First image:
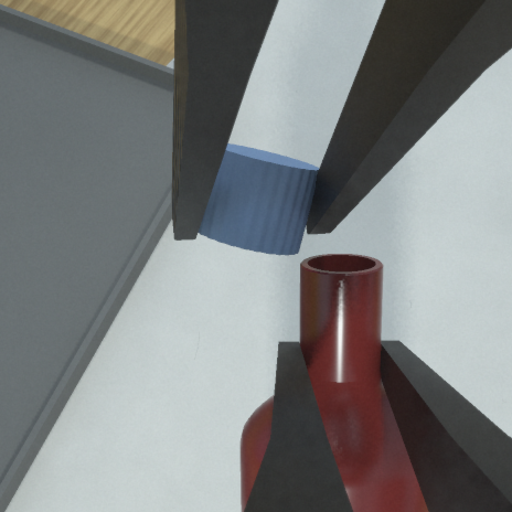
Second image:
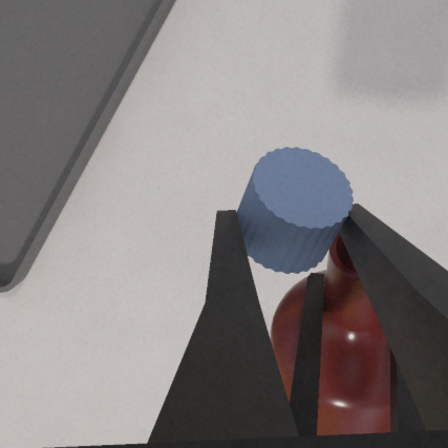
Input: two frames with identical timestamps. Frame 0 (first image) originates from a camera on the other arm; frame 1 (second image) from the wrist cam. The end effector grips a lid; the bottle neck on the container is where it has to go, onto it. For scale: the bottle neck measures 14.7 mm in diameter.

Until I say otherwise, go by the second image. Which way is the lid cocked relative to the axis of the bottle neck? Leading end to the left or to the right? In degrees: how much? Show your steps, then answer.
Leading end at [281, 232]
10 mm back along its center line: [295, 201]
If it were straight, that would be at [282, 201]
The difference has a component of 13.1 px to the right
At about 5.33 px/mm, that's 13.1 / 5.33 = 2.5 mm
Its rear end leans asin(2.5 / 10) = 14° that way, so its leading end points to the left
Answer: Left, 14°
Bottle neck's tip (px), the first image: [341, 263]
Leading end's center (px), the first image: [245, 238]
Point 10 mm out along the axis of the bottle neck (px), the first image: [342, 207]
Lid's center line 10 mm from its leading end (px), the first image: [258, 182]
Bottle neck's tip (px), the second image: [366, 249]
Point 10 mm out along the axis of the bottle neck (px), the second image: [371, 219]
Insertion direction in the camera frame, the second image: [0.06, 0.66, 0.75]
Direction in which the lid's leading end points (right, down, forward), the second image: [-0.19, 0.65, 0.74]
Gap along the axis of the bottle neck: 5.1 mm
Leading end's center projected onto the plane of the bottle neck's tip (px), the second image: [280, 247]
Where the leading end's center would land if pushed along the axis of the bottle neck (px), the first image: [245, 266]
